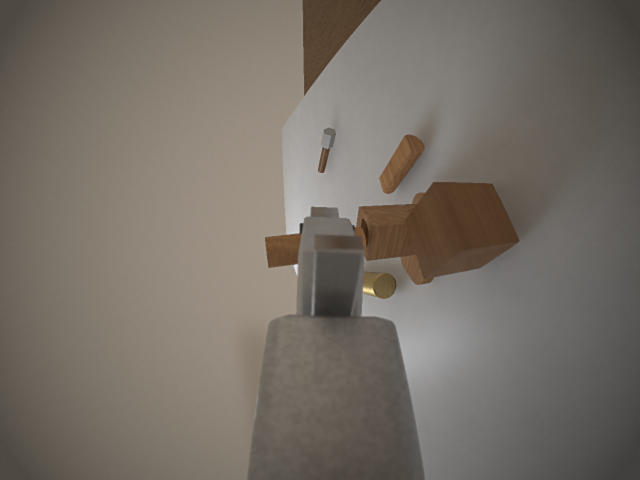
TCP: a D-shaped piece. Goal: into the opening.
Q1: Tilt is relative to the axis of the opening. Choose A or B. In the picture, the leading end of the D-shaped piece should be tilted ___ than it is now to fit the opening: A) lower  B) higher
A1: A
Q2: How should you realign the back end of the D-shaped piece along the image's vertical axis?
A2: Tilt it up
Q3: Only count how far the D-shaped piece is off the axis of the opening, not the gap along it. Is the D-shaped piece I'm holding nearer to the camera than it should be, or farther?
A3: It's nearer than it should be.
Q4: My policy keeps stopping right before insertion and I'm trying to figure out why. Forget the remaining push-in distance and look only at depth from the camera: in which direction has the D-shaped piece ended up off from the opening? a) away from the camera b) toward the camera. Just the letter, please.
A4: b
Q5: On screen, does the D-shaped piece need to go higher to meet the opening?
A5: Yes
